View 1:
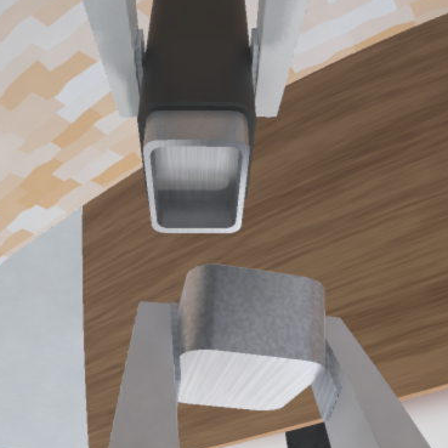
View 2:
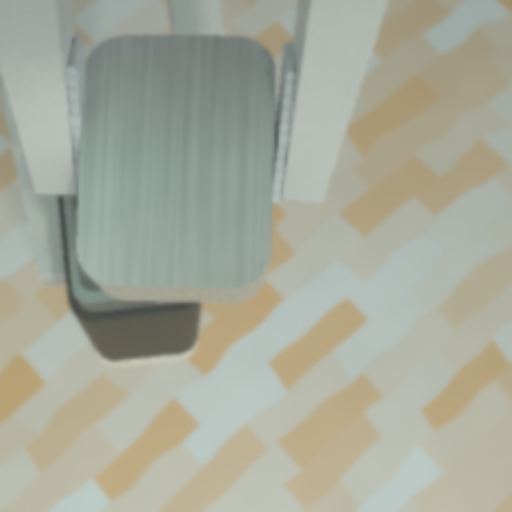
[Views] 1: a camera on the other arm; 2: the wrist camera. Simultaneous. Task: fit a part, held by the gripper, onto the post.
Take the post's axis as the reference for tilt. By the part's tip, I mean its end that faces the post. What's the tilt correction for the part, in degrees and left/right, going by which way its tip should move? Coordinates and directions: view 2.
3.5° left

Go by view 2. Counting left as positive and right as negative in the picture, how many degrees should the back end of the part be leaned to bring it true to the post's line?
-3.5°

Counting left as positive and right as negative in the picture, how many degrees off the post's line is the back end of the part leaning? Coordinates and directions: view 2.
3.5°

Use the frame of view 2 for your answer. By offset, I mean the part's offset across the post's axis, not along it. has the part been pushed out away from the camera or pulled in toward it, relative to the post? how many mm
pulled in toward the camera, 4.6 mm

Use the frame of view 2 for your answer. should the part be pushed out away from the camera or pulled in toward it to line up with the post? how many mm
pushed out away from the camera, 4.6 mm

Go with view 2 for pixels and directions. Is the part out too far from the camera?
No

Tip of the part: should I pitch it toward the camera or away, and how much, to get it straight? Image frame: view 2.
Toward, 3.3°

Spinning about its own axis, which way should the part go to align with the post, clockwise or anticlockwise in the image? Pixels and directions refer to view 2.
It should go anticlockwise.

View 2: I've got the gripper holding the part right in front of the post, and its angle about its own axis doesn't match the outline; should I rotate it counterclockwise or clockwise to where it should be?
Rotate it 7.8° counterclockwise.

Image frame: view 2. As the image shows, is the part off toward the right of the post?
Yes

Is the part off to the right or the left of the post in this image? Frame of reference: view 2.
The right

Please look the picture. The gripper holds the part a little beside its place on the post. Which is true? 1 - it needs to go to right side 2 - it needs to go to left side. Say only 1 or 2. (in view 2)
2
